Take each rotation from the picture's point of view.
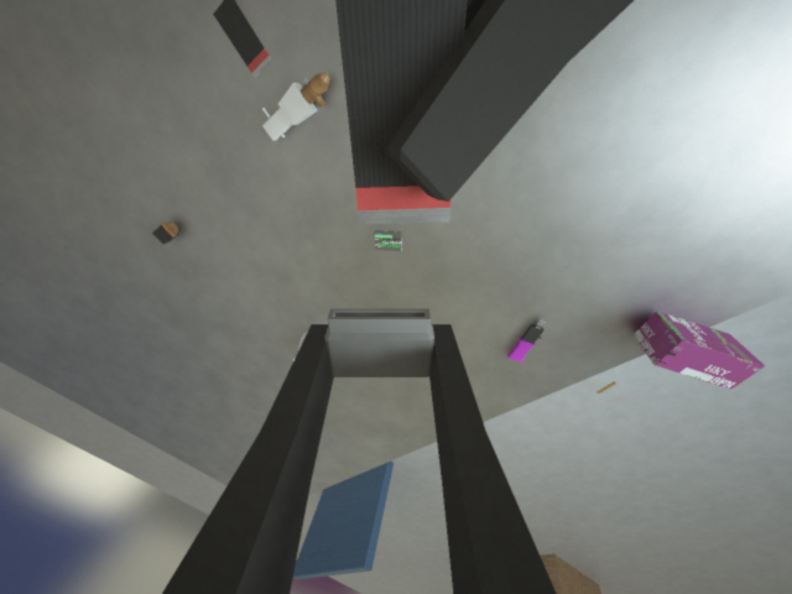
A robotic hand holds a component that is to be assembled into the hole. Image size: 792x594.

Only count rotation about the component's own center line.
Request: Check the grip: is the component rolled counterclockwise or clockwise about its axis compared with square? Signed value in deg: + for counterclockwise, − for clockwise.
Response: -24
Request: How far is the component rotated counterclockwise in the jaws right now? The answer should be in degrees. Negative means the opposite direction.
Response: -24
